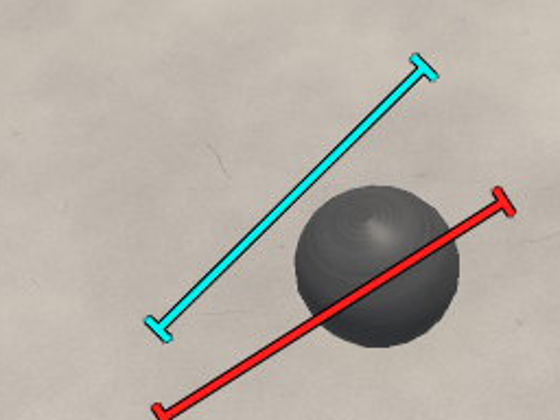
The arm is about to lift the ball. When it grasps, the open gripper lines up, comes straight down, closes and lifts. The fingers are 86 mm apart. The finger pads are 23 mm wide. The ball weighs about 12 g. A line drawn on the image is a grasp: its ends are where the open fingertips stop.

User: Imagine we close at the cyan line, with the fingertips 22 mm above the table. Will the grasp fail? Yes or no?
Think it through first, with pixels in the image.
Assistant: Open fingertips: [158, 329] and [424, 67]
Way in: clear.
The fingers overlap it by 6 mm from their tips.
They only catch its edge, so the first finger pushes it aside.
Answer: Yes
